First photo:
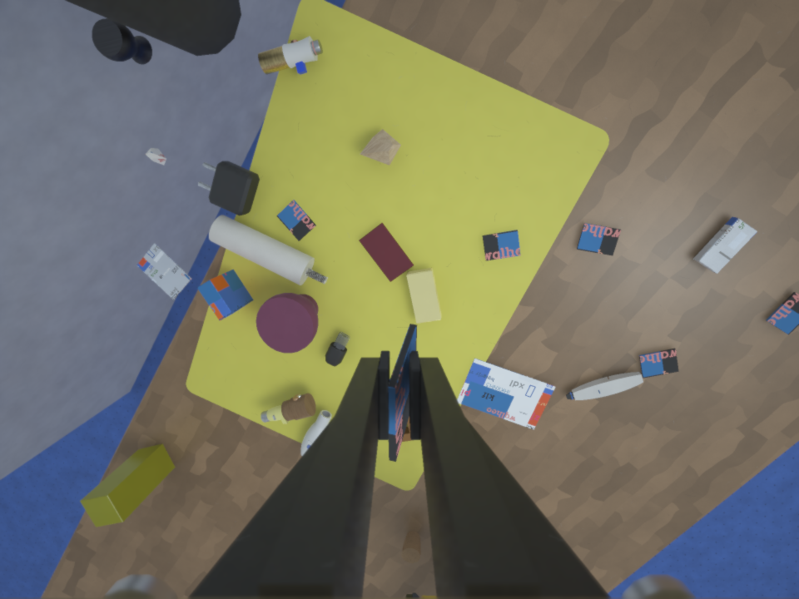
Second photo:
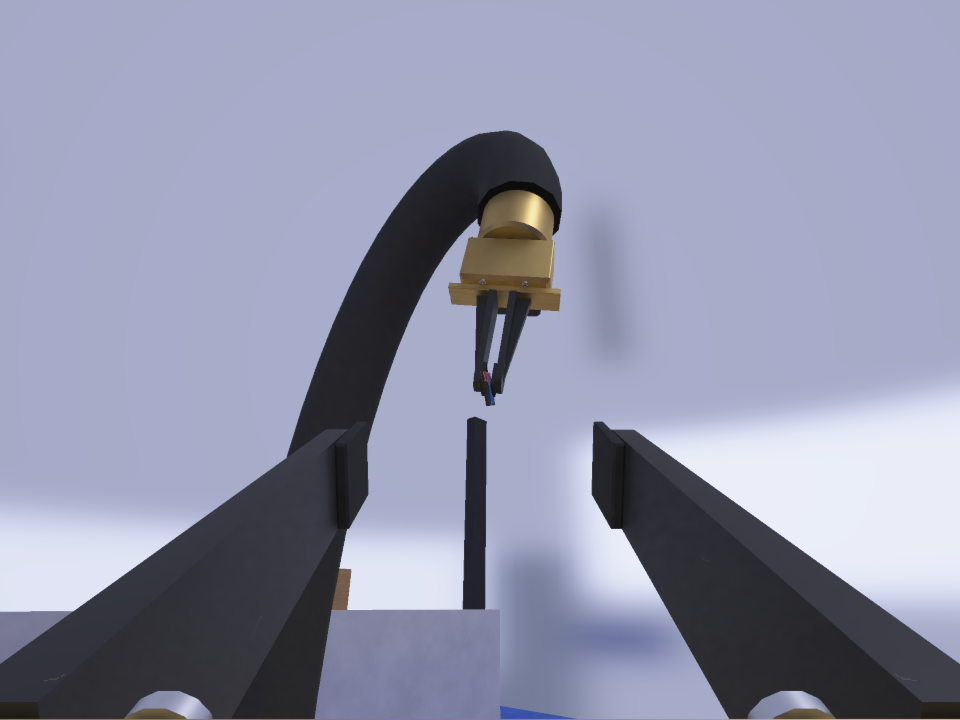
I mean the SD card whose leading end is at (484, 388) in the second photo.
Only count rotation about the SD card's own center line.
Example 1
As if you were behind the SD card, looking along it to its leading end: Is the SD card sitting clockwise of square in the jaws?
yes
